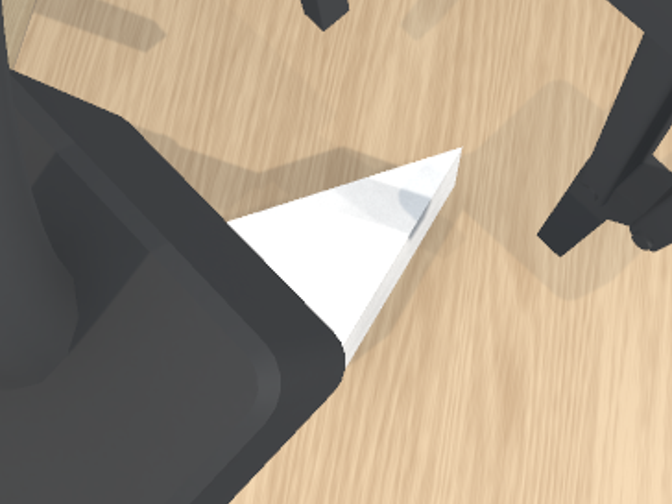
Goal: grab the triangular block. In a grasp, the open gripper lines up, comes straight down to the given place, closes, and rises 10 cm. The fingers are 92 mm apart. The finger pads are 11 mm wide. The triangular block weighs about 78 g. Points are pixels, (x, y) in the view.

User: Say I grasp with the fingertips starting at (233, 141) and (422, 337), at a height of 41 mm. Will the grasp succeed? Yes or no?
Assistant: No
